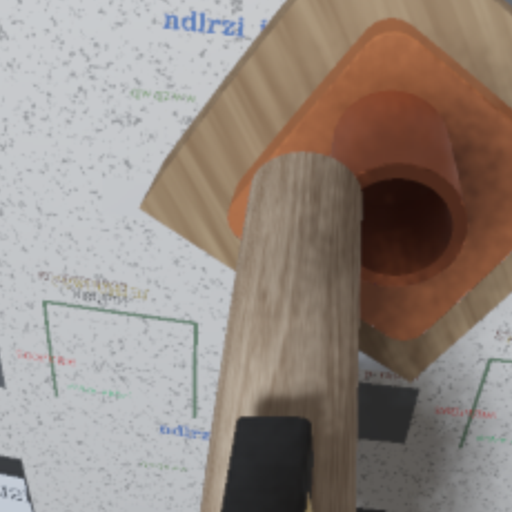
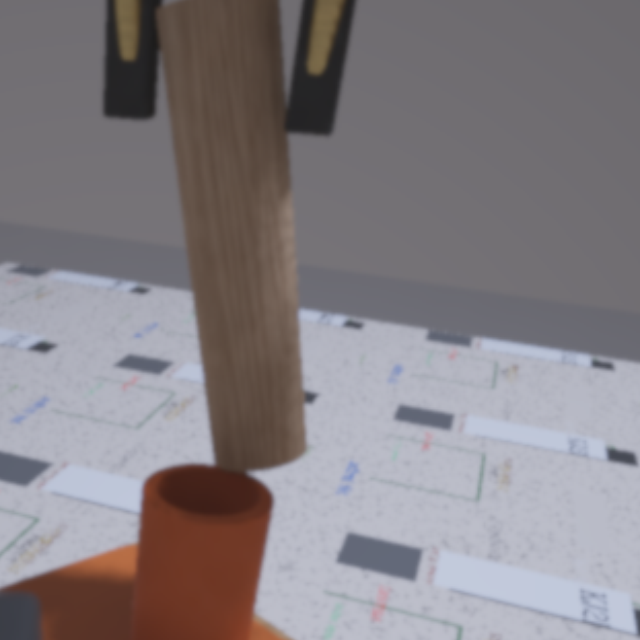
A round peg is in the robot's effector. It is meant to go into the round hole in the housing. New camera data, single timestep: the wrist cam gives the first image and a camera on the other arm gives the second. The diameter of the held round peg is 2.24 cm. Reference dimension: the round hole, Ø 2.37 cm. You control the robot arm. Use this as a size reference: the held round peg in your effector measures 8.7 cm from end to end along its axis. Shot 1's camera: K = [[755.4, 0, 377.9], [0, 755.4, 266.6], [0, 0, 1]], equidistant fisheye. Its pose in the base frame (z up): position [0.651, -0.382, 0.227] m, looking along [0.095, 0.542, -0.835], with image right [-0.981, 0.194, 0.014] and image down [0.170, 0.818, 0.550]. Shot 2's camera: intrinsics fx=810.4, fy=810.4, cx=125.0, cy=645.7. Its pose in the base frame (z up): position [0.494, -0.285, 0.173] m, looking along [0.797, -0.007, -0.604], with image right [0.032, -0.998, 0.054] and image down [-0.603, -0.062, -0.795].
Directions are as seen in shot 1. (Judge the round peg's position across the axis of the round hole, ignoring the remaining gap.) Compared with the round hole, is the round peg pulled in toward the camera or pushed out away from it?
Pulled in
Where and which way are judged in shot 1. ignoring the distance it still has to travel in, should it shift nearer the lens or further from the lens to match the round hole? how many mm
further from the lens, 9 mm
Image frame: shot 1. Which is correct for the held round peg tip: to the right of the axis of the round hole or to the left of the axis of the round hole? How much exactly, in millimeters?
19 mm left
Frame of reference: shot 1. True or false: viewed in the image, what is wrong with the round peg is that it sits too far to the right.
False
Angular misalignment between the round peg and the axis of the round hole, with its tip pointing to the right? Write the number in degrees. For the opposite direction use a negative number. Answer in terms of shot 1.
0
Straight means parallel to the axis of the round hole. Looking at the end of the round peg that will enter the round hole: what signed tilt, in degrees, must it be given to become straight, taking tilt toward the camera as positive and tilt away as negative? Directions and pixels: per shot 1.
-14°
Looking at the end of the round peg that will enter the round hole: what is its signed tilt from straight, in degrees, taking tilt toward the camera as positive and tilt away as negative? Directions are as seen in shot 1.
14°
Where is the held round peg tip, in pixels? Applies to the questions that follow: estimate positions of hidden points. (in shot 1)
(305, 195)
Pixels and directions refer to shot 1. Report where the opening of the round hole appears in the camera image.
(396, 228)
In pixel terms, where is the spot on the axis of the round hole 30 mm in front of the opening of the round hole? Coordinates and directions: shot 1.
(402, 315)
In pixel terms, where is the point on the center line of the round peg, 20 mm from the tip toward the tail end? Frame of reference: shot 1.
(298, 269)
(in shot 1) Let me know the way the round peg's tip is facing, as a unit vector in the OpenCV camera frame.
[0.00, -0.74, 0.68]
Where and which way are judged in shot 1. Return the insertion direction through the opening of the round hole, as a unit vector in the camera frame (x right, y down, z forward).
[-0.01, -0.55, 0.84]
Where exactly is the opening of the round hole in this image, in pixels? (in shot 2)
(208, 490)
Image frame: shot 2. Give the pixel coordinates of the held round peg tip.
(259, 453)
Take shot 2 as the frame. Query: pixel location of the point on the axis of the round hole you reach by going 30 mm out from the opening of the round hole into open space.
(225, 356)
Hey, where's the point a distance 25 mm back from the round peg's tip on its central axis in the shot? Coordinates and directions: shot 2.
(249, 346)
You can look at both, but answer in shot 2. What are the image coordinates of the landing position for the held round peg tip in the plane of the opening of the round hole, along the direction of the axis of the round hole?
(258, 464)
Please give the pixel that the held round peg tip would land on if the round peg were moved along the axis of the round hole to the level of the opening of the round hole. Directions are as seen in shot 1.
(306, 188)
